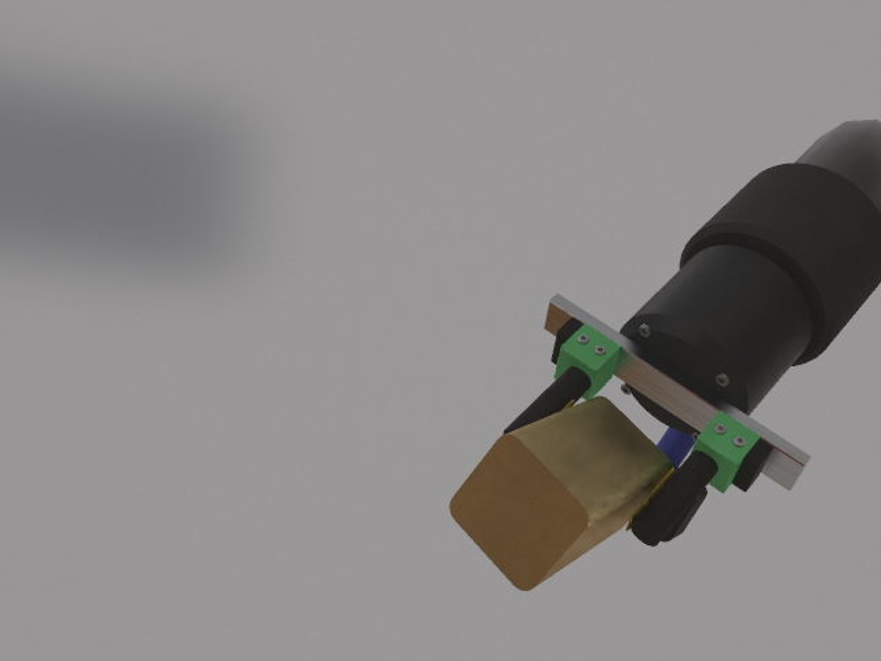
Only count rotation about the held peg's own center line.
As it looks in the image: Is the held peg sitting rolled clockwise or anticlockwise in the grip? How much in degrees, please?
10° clockwise
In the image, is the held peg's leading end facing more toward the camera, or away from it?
toward
